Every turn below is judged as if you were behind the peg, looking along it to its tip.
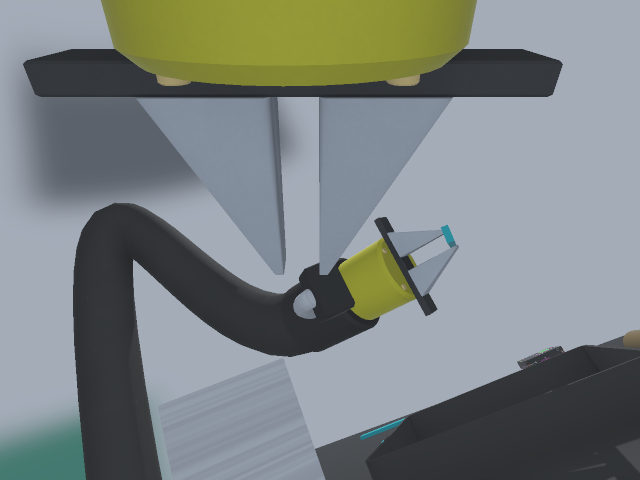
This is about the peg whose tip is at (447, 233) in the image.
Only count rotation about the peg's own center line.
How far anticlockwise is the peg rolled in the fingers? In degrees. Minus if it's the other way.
7

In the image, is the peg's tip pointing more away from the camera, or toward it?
toward
